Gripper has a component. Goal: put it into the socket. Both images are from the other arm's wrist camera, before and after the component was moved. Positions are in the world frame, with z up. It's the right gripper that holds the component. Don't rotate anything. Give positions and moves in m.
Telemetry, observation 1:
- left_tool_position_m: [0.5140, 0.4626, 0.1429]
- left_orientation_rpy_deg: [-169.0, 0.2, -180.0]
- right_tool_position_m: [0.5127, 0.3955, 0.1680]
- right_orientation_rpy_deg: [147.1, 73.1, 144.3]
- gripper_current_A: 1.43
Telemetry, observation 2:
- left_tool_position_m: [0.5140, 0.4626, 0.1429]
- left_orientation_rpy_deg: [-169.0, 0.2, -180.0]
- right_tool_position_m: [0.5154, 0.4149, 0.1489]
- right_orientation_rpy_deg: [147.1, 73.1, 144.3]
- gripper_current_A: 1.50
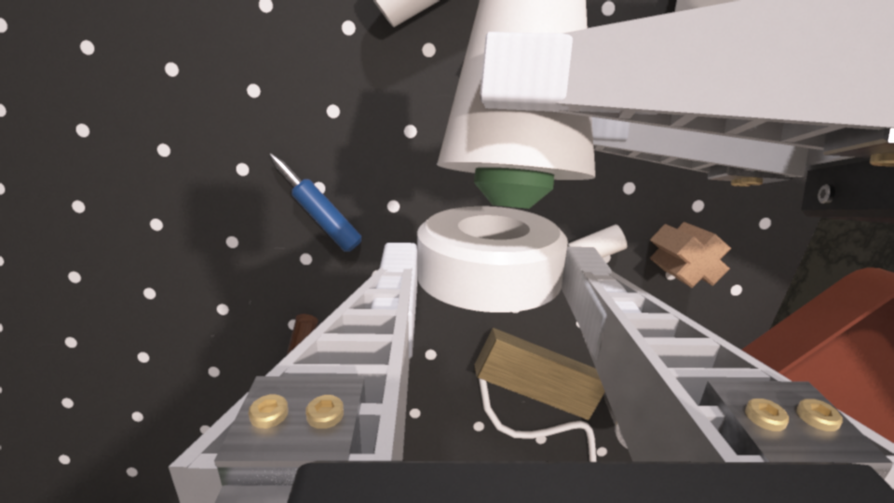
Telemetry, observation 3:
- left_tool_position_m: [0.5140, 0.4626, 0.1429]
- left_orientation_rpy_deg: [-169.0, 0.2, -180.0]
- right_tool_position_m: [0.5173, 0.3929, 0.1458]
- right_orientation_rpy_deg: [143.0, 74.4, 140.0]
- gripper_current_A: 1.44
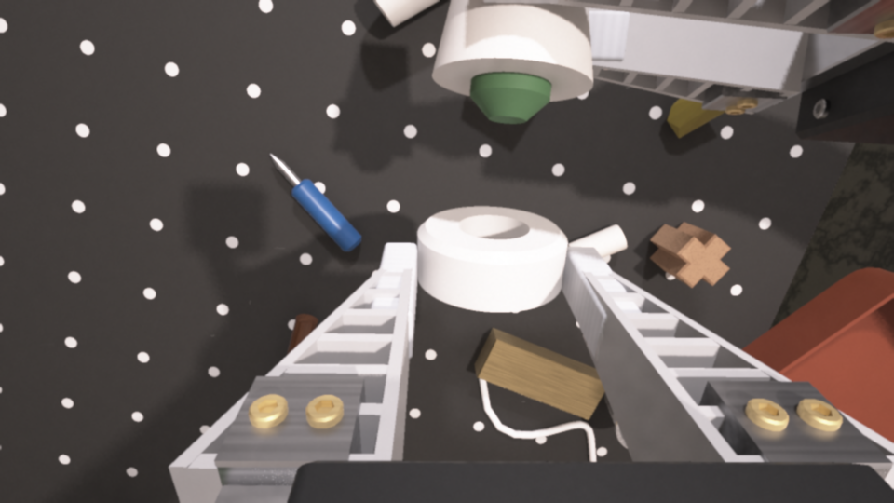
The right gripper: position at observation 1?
[0.5127, 0.3955, 0.1680]
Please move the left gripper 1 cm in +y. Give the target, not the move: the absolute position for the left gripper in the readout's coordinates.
[0.5140, 0.4726, 0.1429]
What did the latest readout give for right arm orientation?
[143.0, 74.4, 140.0]
